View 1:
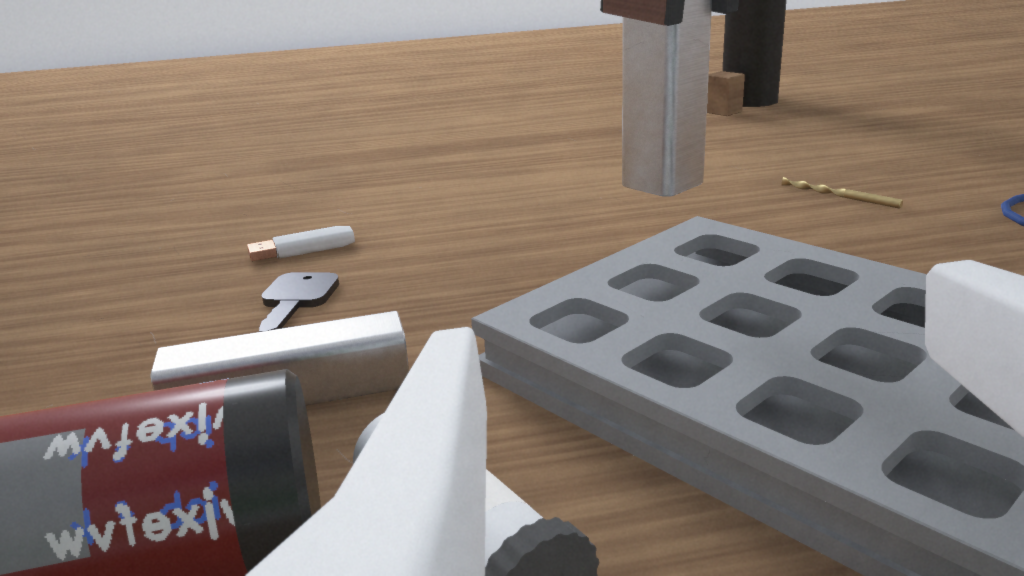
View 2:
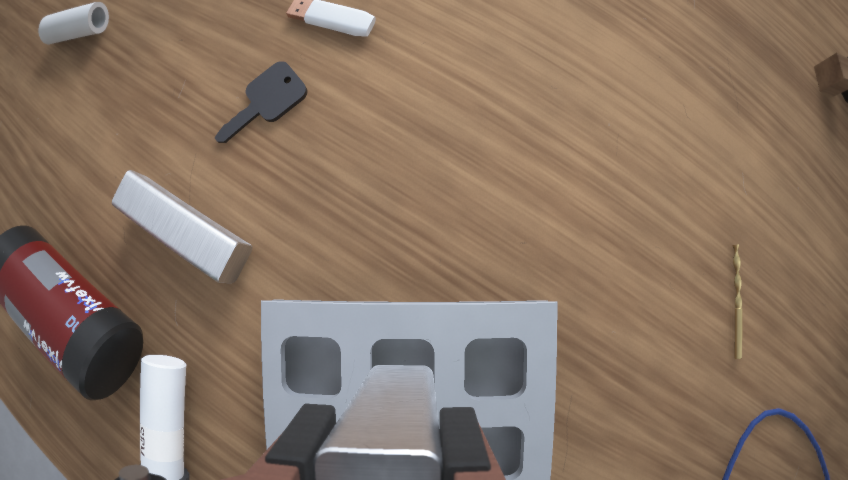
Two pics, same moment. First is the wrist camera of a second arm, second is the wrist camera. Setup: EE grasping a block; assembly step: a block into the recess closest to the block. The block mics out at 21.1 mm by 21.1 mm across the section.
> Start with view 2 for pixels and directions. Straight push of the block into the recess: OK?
Yes. It's lined up and straight, so slide it straight in.
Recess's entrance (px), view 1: (653, 281)
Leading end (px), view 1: (662, 184)
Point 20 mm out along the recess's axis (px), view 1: (654, 228)
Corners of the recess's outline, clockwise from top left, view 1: (600, 283), (647, 261), (706, 279), (660, 304)
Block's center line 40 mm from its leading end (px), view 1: (665, 61)
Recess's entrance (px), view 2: (402, 370)
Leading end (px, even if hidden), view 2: (401, 395)
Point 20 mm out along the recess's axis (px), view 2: (399, 380)
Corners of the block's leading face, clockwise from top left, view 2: (370, 365), (431, 366), (431, 424), (371, 423)
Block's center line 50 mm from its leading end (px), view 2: (390, 449)
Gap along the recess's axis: 36 mm
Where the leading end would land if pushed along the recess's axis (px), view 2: (405, 374)
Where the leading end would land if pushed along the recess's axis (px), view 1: (660, 281)
